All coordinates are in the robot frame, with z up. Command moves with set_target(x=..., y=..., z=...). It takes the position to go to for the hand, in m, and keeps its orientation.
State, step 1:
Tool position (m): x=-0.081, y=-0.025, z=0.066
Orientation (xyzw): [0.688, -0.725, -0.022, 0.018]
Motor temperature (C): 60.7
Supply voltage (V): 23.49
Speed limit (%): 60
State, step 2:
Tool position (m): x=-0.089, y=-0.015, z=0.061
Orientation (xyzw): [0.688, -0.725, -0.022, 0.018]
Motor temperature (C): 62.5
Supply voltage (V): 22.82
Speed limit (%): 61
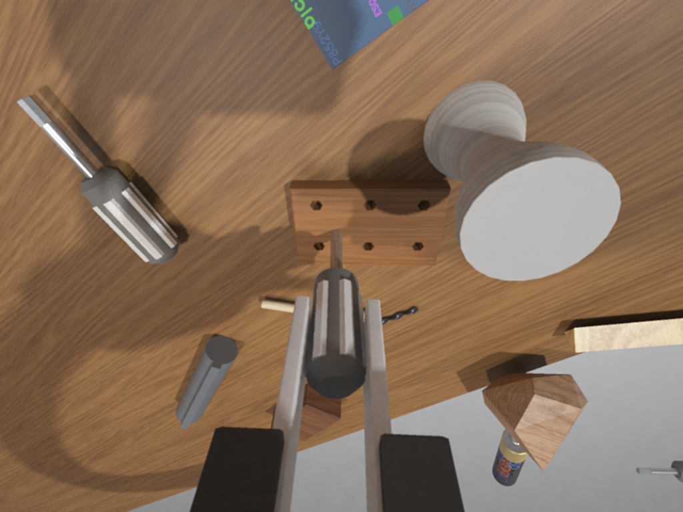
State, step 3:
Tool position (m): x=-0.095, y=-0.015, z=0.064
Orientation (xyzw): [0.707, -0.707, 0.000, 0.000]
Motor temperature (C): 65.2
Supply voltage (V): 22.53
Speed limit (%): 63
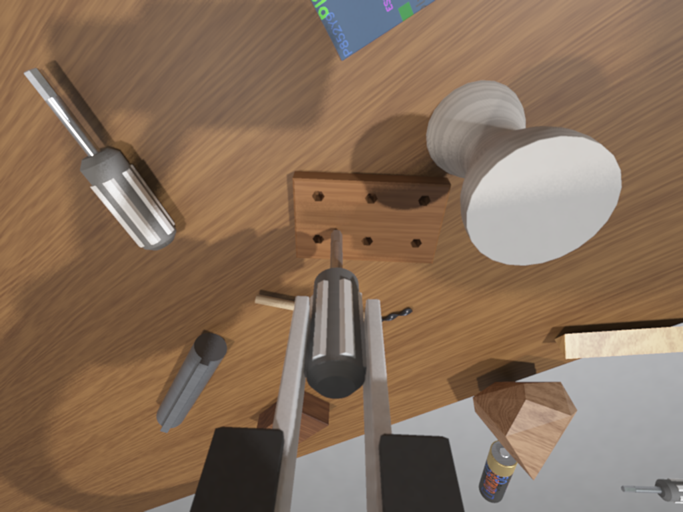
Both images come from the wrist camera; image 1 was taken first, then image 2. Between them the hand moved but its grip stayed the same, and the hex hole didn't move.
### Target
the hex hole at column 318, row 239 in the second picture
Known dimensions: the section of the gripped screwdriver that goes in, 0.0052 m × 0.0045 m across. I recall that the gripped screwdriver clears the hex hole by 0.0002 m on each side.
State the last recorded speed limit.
63%
